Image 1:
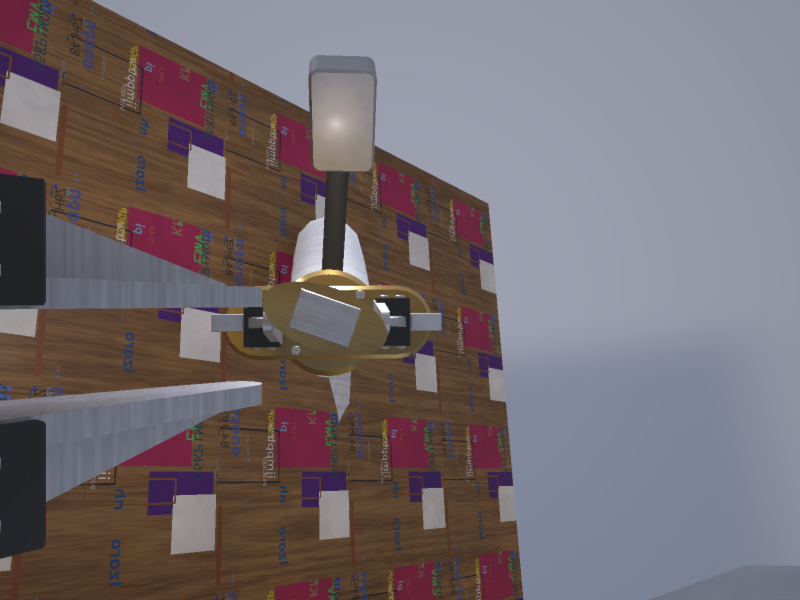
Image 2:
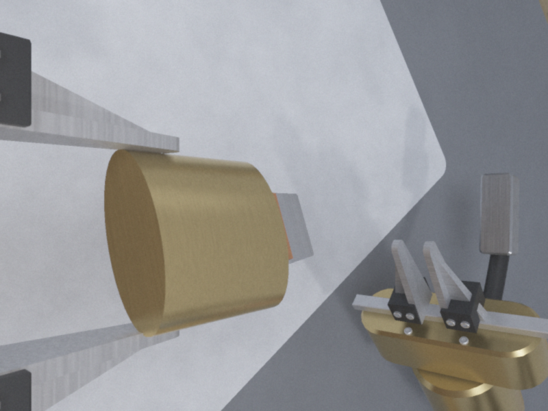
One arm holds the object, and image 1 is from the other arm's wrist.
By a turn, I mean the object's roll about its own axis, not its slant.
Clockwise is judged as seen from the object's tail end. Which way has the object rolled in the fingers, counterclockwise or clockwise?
counterclockwise

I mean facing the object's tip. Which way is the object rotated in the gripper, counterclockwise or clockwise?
clockwise

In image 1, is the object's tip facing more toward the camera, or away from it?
toward

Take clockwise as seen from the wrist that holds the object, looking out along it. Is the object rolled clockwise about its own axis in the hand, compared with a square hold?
no
